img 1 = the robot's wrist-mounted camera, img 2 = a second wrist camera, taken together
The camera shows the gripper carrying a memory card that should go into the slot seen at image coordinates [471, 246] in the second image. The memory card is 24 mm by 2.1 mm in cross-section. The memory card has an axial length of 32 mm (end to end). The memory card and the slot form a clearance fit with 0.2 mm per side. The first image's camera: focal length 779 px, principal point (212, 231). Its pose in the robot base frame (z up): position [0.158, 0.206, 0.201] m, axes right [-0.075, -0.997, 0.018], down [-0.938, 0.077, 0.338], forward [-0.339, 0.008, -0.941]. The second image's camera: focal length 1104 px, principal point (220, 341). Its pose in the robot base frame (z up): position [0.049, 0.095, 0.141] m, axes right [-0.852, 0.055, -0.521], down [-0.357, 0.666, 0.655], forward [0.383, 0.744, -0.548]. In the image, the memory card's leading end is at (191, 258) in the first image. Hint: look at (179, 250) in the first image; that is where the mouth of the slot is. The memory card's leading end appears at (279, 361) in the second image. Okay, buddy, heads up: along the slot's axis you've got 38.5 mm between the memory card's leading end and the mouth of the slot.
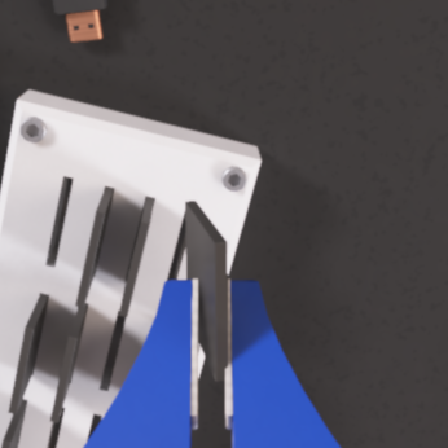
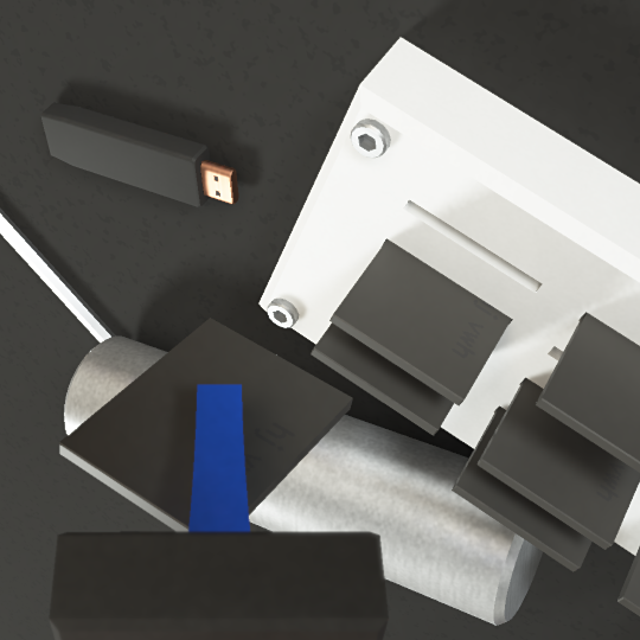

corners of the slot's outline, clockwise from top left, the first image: (186, 205), (196, 207), (173, 294), (163, 292)
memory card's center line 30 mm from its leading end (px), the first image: (219, 309)
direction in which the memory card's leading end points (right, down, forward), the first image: [-0.18, -0.25, 0.95]
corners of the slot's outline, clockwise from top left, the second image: (409, 199), (542, 284), (535, 293), (403, 209)
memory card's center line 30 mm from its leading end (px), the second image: (143, 487)
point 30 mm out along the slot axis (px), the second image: (388, 374)
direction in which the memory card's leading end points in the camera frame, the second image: [0.59, -0.50, 0.63]
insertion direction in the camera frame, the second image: [0.52, -0.65, 0.55]
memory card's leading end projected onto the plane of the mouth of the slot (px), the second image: (398, 199)
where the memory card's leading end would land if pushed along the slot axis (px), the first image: (192, 201)

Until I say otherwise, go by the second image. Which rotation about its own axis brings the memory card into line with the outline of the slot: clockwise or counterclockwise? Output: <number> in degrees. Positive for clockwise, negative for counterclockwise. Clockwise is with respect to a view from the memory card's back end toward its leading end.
15

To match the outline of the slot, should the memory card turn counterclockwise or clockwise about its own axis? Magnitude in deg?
clockwise, 15 deg

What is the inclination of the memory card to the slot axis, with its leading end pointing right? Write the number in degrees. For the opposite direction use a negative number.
8

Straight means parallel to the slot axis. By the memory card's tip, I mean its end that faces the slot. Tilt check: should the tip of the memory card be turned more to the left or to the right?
left

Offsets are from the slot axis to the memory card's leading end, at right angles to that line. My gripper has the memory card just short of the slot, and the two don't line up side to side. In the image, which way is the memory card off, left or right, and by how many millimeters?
Left, 14 mm

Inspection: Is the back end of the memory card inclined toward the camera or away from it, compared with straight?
The back end is inclined 8° toward the camera.

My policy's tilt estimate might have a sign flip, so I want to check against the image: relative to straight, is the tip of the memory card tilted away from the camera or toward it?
The tip is tilted away from the camera.

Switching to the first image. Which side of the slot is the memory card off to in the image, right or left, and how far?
Right, 3 mm

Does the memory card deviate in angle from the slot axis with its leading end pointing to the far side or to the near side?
far side

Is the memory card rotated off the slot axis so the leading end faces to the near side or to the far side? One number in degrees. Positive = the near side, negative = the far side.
-6
